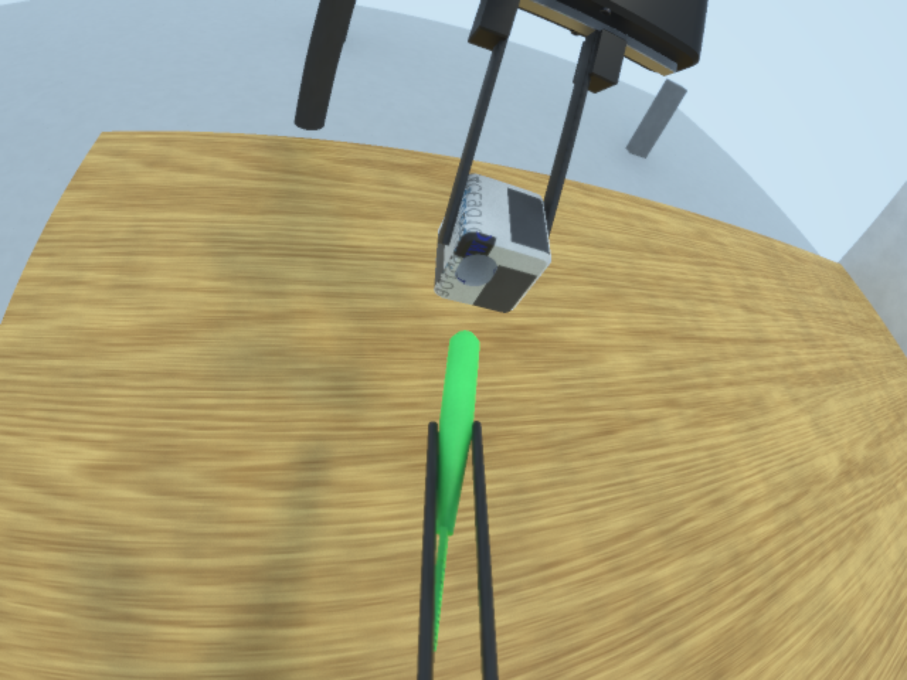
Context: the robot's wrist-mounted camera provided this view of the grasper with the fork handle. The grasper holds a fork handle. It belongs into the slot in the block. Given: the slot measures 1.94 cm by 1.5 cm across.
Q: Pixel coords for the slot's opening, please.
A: (475, 271)

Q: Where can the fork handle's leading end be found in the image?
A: (465, 337)

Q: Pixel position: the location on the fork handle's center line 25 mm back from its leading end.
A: (459, 393)

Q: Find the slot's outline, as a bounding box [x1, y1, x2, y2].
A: [455, 254, 497, 286]

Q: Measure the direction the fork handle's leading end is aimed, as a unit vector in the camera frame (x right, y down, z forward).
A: [0.09, -0.80, 0.60]

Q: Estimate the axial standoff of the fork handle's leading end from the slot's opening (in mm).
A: 23

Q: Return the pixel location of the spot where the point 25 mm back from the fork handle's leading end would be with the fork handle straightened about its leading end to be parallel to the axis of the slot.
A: (464, 395)

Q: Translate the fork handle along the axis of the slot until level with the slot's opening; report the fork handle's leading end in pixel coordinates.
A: (466, 292)

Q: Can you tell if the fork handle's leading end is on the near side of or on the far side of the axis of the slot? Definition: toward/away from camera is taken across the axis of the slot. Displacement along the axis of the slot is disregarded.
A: far side

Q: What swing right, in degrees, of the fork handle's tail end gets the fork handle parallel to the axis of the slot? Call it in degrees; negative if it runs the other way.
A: 4

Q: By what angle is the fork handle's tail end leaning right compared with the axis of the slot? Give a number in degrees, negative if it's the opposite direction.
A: -4

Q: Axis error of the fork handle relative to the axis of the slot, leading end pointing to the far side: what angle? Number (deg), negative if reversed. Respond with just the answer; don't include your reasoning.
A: 4

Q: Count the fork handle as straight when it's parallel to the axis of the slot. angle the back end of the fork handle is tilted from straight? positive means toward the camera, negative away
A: +4°

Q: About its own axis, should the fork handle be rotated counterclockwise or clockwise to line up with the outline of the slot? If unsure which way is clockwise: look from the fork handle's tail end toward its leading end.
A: clockwise

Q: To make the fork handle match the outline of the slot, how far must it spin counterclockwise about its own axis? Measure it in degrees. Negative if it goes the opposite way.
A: -20
